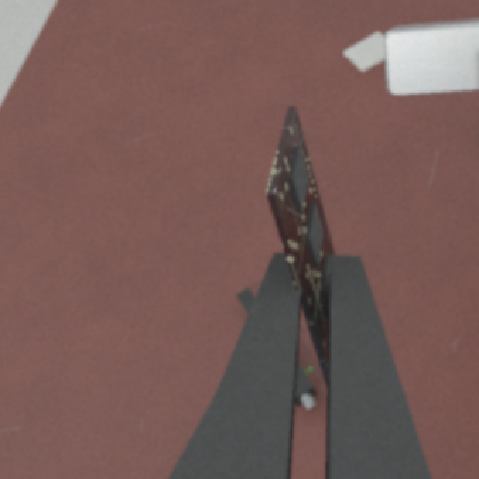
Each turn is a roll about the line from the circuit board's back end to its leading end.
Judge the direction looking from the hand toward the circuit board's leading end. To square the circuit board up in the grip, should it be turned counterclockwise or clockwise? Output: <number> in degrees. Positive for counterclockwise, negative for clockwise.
-14

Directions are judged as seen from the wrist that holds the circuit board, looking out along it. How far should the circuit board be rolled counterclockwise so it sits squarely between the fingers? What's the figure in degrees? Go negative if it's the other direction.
-14

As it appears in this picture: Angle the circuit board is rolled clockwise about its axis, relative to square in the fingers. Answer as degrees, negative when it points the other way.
-14

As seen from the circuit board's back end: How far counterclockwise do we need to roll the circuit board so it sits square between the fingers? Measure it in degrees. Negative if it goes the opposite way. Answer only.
-14
